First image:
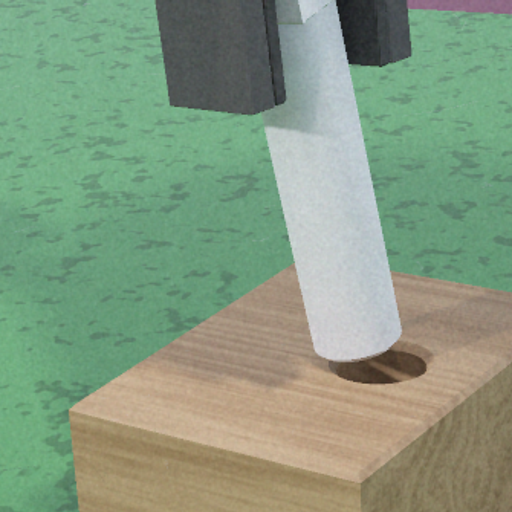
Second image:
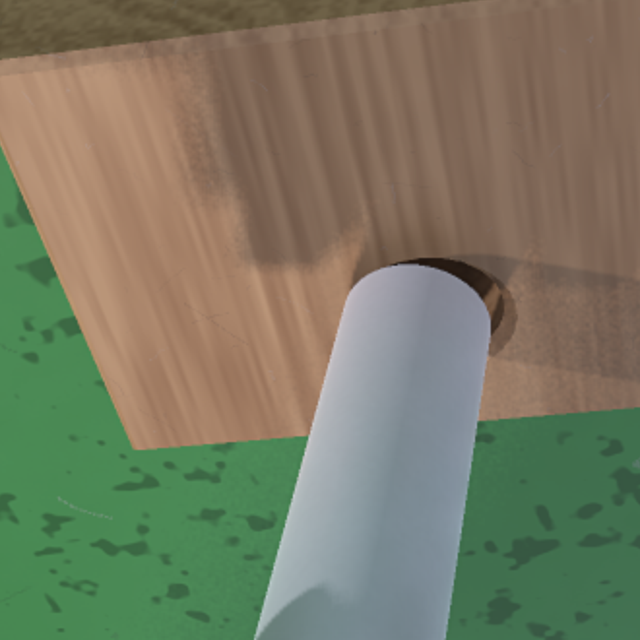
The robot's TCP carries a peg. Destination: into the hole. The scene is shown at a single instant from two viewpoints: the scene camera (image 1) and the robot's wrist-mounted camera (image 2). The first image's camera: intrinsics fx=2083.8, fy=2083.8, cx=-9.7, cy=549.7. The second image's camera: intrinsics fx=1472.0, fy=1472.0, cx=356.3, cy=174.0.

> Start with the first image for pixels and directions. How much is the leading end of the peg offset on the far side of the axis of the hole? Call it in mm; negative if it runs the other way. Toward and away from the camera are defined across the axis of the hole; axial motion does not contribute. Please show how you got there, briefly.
The first image: tip at (358, 343), hole at (381, 361)
The second image: tip at (418, 315), hole at (431, 318)
Let g be the gap along the axis, d the offset away from the first image's camera, and s the offset to the right in the first image
s ≈ -3.4 mm
In the first image it looks 3.0 mm out along the axis: 0.91 g + 0.42 d = 3.0
In the second image it looks -1.2 mm across the axis (right is positive): 0.78 d + 0.63 s = -1.2
Solving: g = 2.7 mm, d = 1.2 mm
=> 1.2

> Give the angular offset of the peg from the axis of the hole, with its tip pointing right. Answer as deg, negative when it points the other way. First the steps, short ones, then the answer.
Tip at (358, 343)
50 mm back along its center line: (294, 44)
If it were straight, that would be at (349, 30)
The difference has a component of 55.0 px left
At about 6.94 px/mm, that's 55.0 / 6.94 = 7.9 mm
Its rear end leans asin(7.9 / 50) = 9° that way, so its tip points right
=> 9

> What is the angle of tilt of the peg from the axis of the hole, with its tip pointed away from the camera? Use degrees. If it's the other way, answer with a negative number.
3
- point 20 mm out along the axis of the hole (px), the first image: (378, 242)
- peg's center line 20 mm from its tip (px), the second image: (385, 474)
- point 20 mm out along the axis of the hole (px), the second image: (433, 488)
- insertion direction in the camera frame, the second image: [0.03, -0.66, 0.75]
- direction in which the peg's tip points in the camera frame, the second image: [0.17, -0.59, 0.79]
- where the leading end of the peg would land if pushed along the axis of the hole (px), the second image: (418, 293)
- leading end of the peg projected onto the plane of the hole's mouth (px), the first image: (359, 359)

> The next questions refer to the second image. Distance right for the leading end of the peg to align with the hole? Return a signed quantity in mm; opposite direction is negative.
1.3

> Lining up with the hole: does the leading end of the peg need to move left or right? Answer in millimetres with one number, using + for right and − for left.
1.3
